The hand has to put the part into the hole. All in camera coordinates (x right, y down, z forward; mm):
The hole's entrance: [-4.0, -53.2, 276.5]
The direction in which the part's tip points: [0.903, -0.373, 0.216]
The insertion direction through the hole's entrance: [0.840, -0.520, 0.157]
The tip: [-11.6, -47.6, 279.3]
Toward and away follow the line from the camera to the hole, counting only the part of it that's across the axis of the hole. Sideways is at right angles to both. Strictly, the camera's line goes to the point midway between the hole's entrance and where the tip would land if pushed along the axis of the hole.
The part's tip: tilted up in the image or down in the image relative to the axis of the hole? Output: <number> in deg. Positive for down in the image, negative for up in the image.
10

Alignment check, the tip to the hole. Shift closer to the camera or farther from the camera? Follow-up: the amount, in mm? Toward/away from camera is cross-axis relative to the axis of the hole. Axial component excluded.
closer, 4.0 mm

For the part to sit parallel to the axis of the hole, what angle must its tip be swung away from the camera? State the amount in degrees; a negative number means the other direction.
-2

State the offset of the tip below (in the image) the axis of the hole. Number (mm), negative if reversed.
1.5
